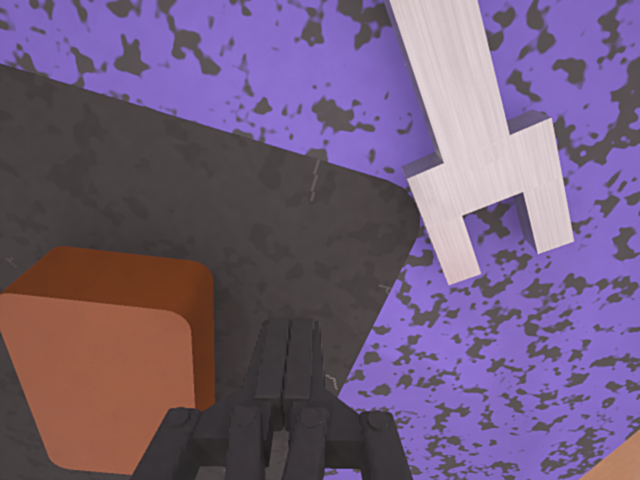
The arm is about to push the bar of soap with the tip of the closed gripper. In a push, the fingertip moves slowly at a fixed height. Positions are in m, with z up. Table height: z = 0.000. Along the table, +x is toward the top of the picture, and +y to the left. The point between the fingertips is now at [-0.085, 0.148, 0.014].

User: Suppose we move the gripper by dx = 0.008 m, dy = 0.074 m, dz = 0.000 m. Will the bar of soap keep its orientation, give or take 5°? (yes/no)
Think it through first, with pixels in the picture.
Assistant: The push goes from [291, 333] to [49, 310].
In the picture, it goes mostly left.
The center of mass is at [127, 372]. Projected to the push's height, it's at [125, 376].
The push's line passes above the center of mass.
Pushing left, above the center of mass, turns it counterclockwise.
Answer: no

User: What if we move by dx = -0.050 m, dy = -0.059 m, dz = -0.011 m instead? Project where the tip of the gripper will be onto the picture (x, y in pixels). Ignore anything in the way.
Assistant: [446, 409]

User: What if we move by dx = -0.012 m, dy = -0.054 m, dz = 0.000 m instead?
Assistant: [456, 362]
